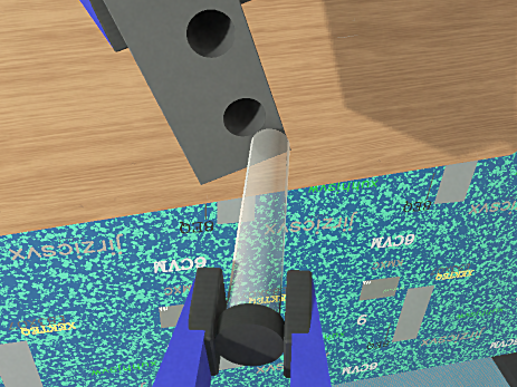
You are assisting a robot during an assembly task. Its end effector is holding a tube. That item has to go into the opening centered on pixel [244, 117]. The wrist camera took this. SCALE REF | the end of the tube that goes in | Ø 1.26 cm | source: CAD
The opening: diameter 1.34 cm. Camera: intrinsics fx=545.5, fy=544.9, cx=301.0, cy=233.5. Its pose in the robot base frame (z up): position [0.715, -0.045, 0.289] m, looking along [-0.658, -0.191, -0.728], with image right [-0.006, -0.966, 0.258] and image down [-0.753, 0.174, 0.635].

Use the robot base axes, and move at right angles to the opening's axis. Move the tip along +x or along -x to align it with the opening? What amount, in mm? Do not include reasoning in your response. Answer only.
9.9 mm +x
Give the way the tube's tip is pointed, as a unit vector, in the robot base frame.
[0.01, -0.27, -0.96]
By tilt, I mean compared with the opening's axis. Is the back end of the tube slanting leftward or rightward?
It slants leftward.
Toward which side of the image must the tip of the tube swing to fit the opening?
Left
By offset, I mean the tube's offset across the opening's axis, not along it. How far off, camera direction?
11.5 mm too far from the camera.
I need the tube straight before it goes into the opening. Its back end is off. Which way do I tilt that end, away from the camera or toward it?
Away from the camera.
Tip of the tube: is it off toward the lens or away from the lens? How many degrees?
Away from the lens, 5.2°
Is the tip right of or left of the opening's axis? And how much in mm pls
4.6 mm right
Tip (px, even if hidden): (270, 144)
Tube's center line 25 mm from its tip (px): (265, 191)
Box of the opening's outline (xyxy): [223, 98, 265, 136]
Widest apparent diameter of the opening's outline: 43 px
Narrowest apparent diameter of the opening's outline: 37 px
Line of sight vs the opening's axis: 31.6 degrees
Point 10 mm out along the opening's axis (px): (251, 134)
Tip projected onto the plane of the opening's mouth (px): (269, 141)
